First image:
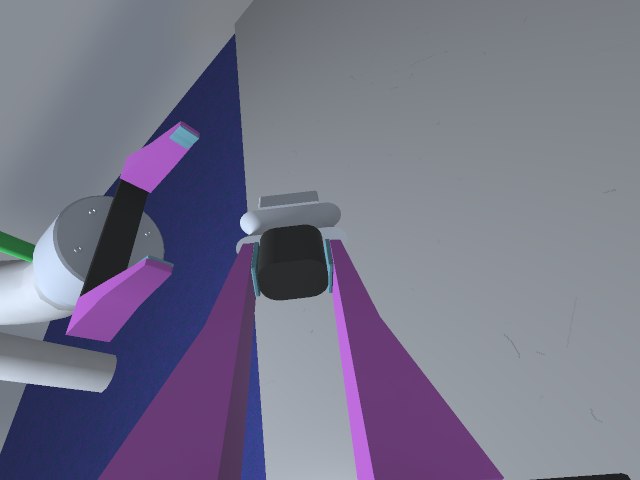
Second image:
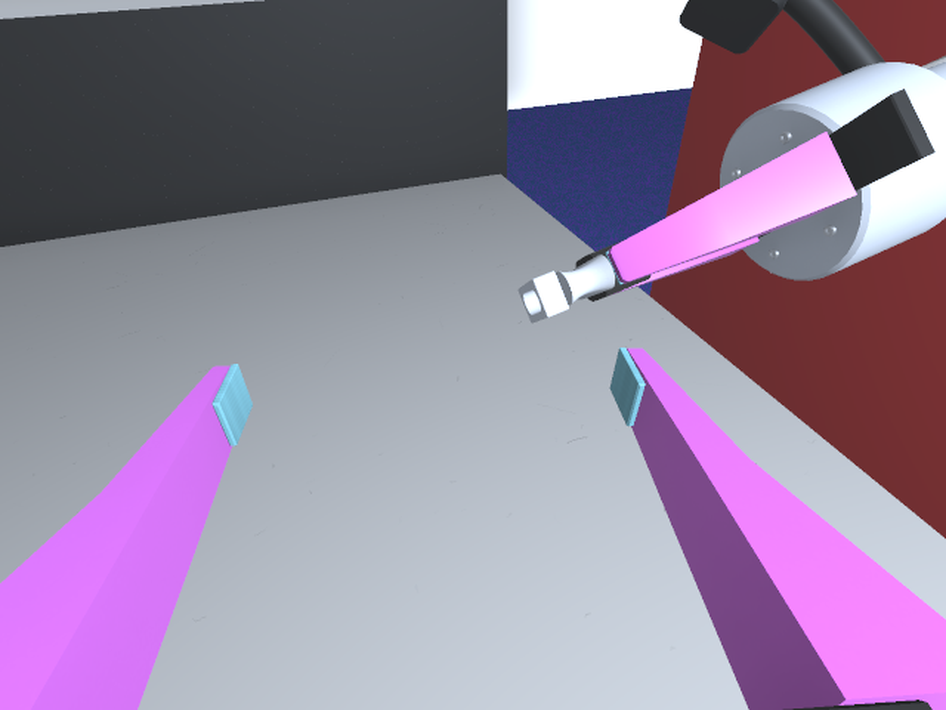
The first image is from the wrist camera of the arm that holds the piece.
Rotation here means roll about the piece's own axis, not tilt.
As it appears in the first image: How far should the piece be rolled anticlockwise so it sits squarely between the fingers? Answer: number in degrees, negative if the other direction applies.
-4.5

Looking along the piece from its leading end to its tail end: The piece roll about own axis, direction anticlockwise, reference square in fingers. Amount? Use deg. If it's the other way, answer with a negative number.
-4.5

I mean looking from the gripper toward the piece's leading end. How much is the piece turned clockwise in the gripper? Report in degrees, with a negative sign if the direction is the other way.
-4.5
